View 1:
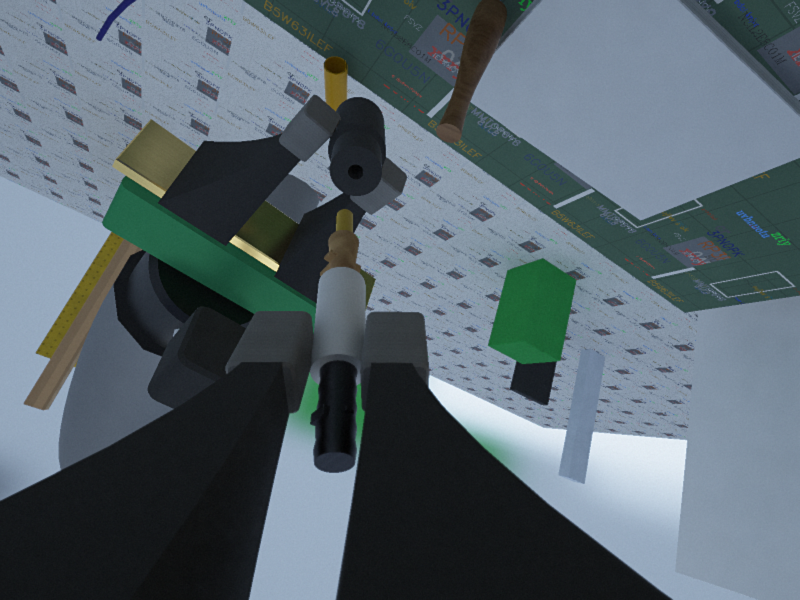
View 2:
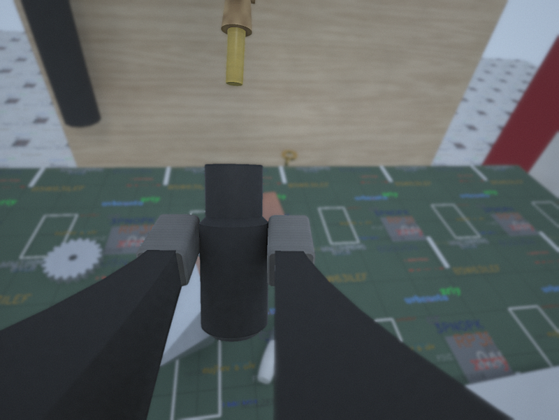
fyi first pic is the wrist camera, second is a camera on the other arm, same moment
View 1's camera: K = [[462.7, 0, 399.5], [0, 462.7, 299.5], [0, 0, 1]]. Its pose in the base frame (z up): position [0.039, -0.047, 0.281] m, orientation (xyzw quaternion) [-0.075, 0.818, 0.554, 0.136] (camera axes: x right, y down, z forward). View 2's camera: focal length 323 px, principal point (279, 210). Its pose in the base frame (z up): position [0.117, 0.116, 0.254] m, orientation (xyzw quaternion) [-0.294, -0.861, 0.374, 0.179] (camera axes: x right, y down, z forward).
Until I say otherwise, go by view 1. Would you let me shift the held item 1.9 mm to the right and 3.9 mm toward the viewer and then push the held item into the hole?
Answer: Not yet. Swing the held item's tail end 3° toward the viewer, pivoting on its tip. Then make that move, and slide it straight in.
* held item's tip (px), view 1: (345, 215)
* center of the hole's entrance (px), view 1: (355, 172)
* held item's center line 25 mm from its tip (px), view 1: (342, 279)
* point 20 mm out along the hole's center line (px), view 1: (353, 205)
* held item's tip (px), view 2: (234, 84)
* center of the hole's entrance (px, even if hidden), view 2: (234, 164)
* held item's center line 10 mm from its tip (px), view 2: (236, 38)
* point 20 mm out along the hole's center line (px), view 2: (233, 82)
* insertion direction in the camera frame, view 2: [-0.01, 0.99, 0.10]
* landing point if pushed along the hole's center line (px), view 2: (234, 164)
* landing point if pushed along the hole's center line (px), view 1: (348, 184)

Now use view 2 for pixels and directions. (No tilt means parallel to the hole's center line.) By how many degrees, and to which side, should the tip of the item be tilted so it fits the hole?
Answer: 3° to the right

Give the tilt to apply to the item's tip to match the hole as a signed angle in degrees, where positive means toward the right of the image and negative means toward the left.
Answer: +3°
